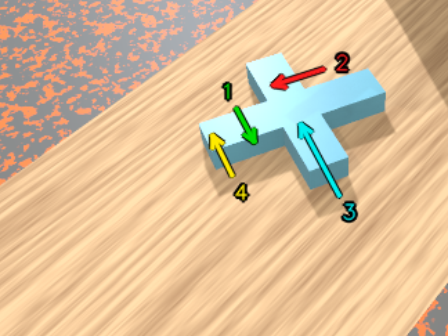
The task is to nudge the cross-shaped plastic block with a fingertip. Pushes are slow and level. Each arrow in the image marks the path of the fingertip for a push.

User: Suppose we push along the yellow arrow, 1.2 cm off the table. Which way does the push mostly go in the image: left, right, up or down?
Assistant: up

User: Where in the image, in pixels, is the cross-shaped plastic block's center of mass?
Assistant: [294, 117]

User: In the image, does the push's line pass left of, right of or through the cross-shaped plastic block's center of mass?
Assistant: Left of it

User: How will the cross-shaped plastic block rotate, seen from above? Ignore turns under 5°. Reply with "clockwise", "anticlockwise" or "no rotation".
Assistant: clockwise
